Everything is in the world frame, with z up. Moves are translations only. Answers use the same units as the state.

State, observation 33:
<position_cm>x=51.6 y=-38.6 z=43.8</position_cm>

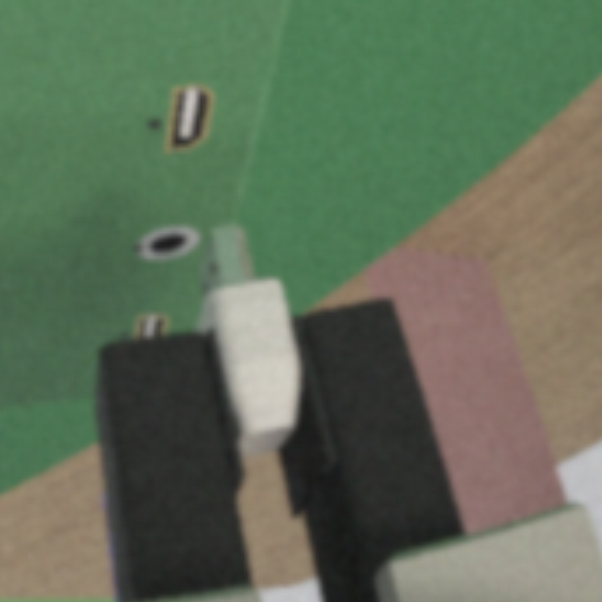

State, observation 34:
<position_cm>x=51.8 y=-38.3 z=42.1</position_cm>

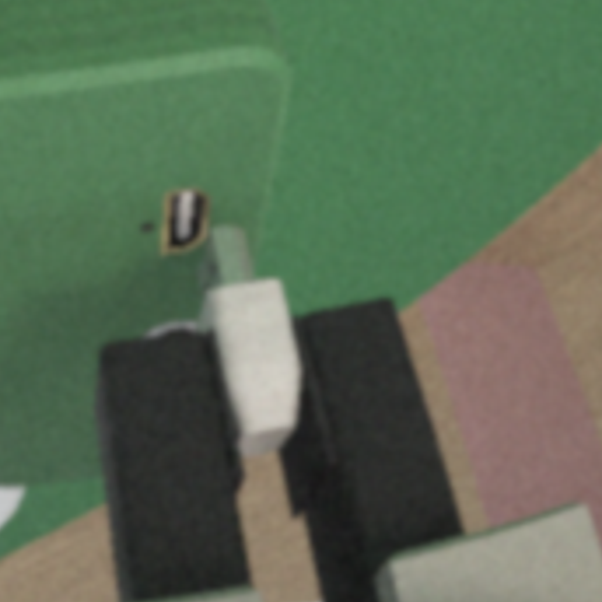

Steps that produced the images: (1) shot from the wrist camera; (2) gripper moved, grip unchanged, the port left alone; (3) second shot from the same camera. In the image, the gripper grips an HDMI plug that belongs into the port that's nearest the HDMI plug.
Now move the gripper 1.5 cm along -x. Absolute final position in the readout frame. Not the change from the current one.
x=50.3 y=-38.3 z=42.1
